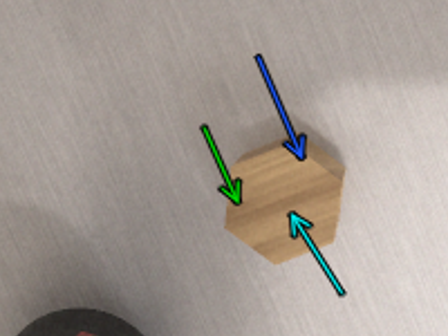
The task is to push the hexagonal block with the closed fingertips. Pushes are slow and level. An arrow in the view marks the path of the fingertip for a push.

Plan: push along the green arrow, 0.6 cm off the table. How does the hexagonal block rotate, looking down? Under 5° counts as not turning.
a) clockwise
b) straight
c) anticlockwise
c
